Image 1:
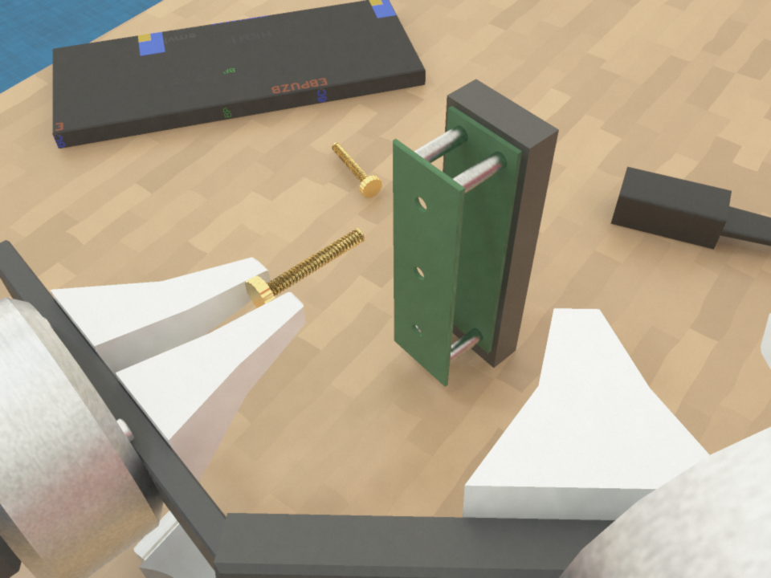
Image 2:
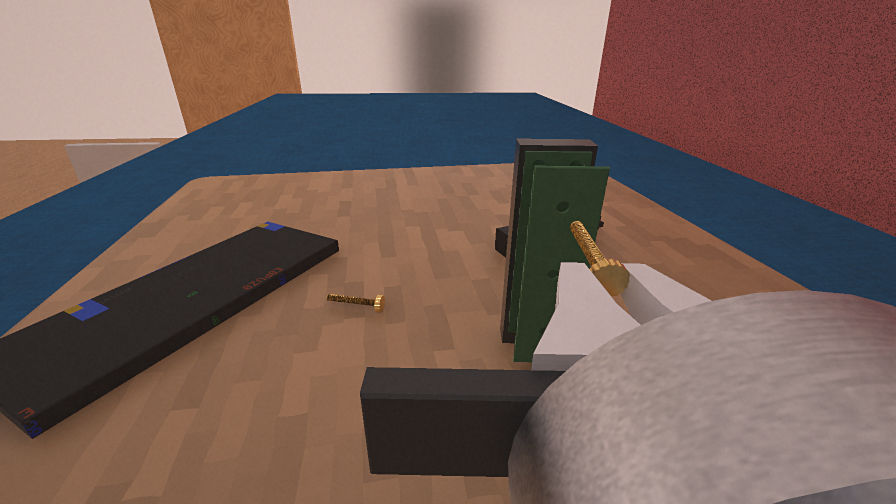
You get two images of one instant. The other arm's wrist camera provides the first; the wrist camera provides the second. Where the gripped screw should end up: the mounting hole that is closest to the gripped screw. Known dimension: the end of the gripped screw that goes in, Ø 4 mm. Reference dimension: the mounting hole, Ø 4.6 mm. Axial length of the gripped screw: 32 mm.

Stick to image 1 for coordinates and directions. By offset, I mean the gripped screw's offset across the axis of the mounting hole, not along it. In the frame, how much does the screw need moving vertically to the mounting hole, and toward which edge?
2 mm, toward the bottom edge
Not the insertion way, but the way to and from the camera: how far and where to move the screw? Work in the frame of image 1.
1 mm farther from the camera
